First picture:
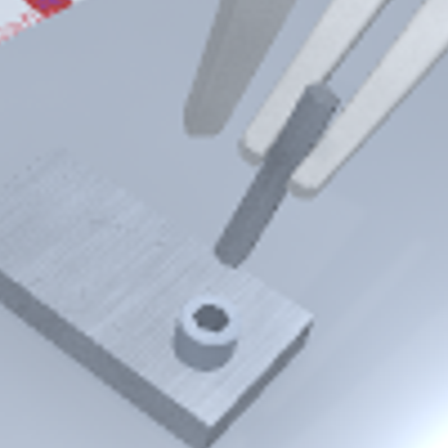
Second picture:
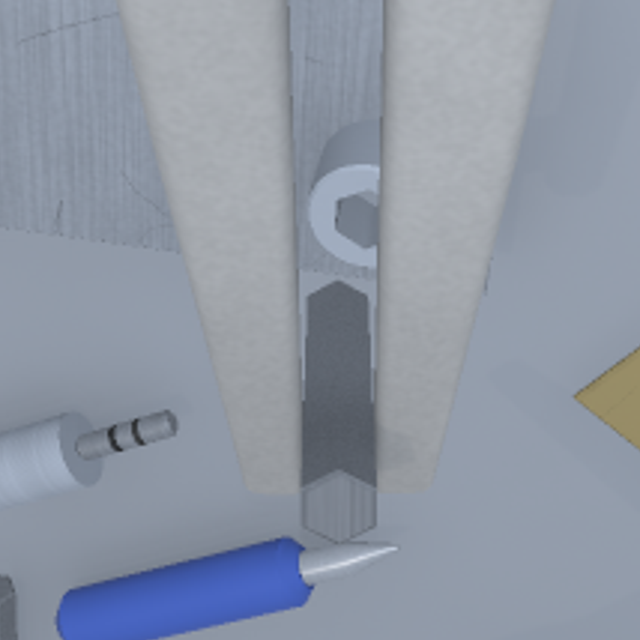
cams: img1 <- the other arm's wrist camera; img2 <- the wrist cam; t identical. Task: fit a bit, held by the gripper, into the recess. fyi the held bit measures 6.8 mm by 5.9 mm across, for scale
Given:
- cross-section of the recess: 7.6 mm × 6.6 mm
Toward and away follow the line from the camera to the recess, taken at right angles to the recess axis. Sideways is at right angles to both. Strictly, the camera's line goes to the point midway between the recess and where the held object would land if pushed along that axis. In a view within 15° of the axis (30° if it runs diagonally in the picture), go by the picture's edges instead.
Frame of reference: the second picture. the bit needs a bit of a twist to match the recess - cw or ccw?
cw
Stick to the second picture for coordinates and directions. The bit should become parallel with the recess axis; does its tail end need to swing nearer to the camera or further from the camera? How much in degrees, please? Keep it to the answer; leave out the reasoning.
Further, 15.9°
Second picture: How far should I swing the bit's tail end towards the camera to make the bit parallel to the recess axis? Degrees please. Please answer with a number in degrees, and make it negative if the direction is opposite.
-15.9
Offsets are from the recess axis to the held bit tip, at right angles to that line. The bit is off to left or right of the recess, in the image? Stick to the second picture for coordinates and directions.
Left
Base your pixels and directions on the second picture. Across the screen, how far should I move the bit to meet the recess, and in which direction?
0.7 mm to the right
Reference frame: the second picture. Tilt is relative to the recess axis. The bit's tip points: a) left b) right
a
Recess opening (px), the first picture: (211, 318)
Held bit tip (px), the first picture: (228, 256)
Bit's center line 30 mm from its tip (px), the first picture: (300, 135)
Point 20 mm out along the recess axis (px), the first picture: (229, 252)
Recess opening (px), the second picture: (367, 219)
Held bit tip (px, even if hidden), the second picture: (337, 310)
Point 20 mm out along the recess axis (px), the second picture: (338, 337)
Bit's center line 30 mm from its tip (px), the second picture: (338, 454)
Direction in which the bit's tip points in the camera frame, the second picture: [-0.02, -0.44, 0.90]
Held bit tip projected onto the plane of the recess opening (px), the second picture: (362, 209)
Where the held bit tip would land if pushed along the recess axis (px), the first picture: (212, 313)
